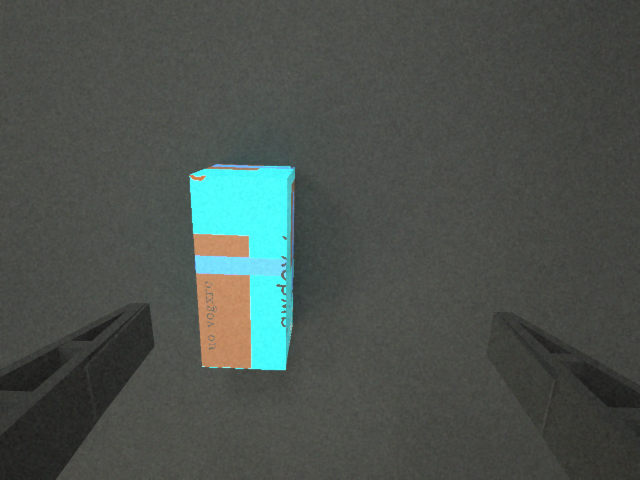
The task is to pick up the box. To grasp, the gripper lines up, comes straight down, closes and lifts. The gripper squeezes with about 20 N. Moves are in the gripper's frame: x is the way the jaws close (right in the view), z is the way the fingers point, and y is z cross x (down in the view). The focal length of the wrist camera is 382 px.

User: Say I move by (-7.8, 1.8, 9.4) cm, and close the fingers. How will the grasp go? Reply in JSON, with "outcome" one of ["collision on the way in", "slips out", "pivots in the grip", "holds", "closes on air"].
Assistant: {"outcome": "collision on the way in"}

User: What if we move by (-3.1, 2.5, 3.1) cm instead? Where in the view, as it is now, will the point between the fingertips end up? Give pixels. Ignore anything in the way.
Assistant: (238, 343)

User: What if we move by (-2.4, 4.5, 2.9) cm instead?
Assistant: (258, 391)
